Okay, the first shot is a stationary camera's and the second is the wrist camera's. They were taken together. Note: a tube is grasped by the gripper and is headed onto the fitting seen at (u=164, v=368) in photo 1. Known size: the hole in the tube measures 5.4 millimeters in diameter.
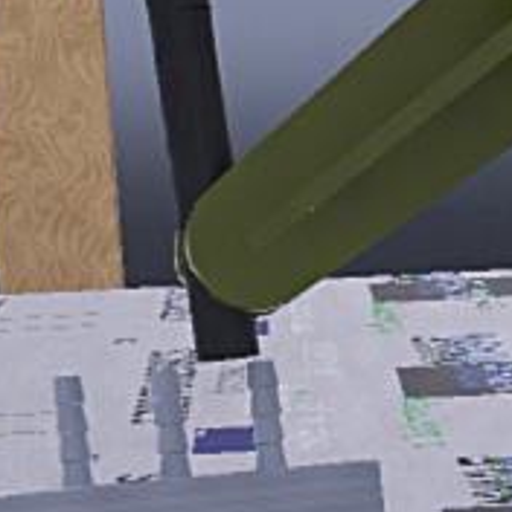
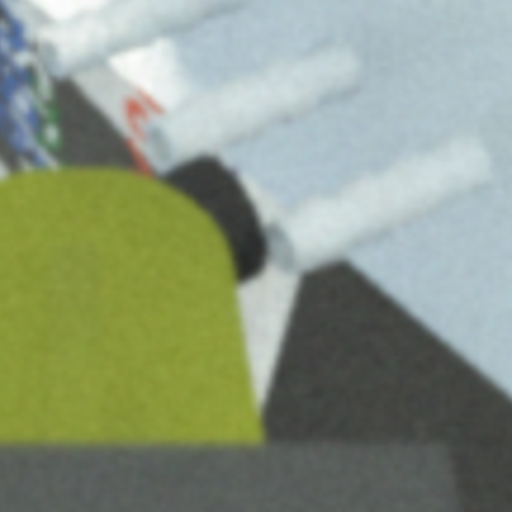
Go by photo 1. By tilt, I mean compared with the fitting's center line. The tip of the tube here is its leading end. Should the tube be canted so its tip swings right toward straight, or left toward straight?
Left

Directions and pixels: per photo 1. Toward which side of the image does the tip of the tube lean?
Right

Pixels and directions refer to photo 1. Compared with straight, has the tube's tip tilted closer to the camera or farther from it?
Farther from the camera.

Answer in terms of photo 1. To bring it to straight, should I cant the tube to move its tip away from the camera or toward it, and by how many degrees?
Tip toward the camera, 6.0°

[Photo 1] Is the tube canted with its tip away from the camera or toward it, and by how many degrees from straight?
Tip away from the camera, 6.0°

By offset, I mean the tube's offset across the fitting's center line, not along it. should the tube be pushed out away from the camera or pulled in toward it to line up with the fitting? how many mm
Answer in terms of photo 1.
pulled in toward the camera, 2 mm

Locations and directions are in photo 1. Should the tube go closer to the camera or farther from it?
Closer

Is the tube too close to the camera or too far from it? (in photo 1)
Too far

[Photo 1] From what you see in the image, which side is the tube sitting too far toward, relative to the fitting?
The right

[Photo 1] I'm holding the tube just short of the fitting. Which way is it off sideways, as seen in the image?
Right.
